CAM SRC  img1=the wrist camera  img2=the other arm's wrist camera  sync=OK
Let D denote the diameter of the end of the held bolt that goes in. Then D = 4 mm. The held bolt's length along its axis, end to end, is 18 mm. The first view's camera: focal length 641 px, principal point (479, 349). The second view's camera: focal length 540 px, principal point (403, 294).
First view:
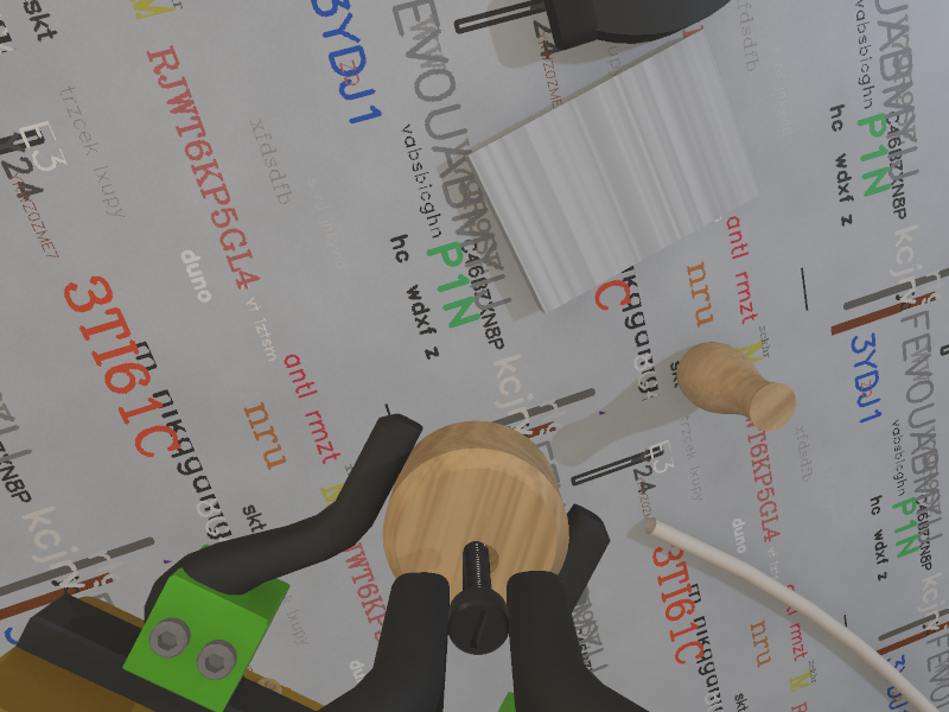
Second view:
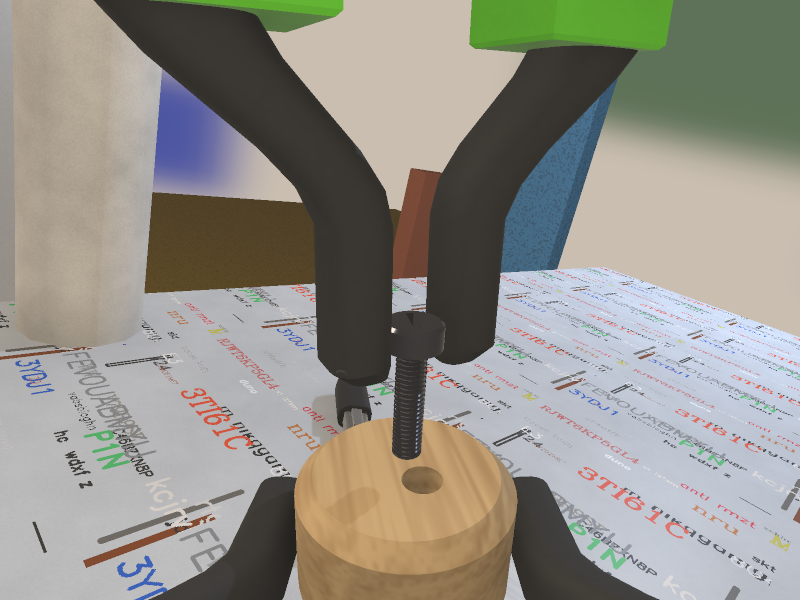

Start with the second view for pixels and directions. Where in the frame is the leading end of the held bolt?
(406, 451)
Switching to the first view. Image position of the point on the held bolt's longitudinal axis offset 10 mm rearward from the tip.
(477, 590)
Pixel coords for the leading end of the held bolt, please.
(475, 552)
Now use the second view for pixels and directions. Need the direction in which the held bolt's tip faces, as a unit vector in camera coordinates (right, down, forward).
[-0.05, 0.94, 0.34]
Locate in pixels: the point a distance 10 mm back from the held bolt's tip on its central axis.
(410, 383)
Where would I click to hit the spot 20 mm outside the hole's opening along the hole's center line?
(429, 339)
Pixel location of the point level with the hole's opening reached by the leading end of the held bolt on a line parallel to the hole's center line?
(405, 468)
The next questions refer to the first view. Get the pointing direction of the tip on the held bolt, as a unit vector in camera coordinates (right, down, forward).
[-0.03, -0.20, 0.98]
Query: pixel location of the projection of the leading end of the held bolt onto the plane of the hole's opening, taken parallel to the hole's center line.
(475, 543)
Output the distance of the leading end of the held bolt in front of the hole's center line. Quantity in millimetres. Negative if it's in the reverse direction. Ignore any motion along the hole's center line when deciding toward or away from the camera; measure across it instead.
2.8
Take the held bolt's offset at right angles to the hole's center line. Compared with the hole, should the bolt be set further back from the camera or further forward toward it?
Further back
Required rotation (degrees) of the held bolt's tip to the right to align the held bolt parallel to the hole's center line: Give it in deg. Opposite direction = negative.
1.1
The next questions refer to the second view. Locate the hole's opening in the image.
(422, 479)
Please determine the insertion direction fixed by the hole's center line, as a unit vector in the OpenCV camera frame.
[-0.03, 0.94, 0.34]
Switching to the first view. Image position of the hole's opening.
(481, 560)
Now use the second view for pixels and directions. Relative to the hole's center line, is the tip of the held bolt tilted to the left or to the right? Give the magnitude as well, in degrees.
0.9° left
